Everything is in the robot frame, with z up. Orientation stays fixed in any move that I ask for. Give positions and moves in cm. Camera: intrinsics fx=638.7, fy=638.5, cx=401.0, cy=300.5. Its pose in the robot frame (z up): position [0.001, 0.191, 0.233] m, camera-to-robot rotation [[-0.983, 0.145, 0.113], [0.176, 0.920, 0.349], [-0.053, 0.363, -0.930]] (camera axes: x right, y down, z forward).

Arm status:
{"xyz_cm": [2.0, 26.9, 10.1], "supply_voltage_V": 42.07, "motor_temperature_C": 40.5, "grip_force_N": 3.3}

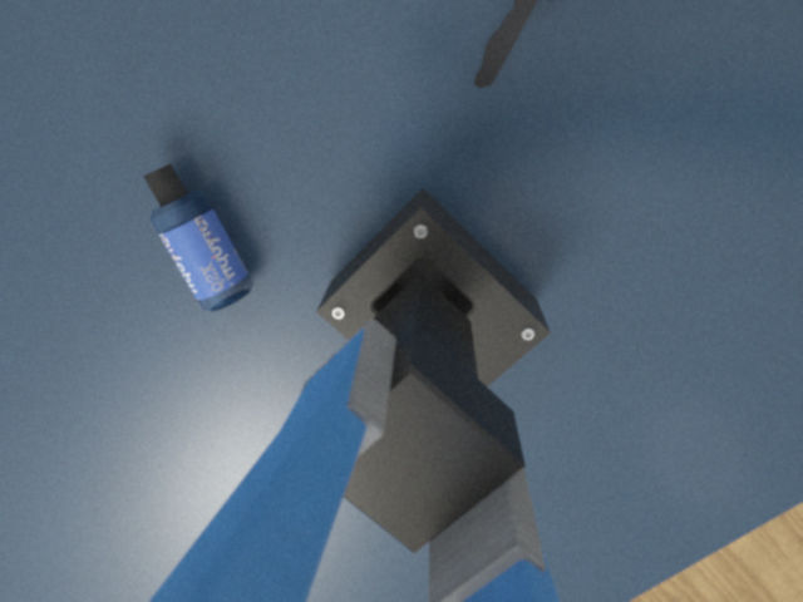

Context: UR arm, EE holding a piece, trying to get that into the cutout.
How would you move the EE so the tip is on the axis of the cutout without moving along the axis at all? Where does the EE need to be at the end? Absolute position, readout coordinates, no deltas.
[1.9, 26.9, 10.1]
